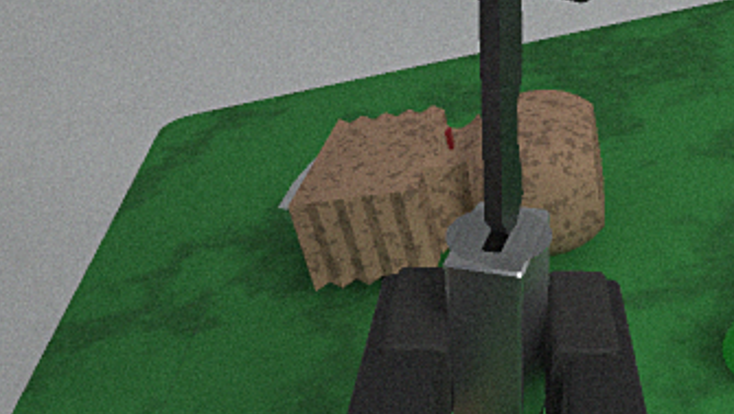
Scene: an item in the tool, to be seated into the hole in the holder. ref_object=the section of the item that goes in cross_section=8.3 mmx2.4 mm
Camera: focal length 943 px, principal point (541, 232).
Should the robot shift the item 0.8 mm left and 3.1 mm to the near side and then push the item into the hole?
No. That move goes the wrong way. Turn the item 5 deg counterclockwise, as seen from its rear end. Shift the item 0.8 mm left and 3.1 mm to the far side. Then push it straight in.
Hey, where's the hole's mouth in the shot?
(498, 235)
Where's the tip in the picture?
(504, 227)
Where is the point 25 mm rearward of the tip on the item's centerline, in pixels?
(502, 41)
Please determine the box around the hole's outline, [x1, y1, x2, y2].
[480, 217, 516, 253]
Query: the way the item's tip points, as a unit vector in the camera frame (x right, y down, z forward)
[-0.01, 0.85, 0.52]
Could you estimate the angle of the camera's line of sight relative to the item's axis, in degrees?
59 deg
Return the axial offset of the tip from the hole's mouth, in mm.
3.1 mm
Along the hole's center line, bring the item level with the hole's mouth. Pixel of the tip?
(505, 247)
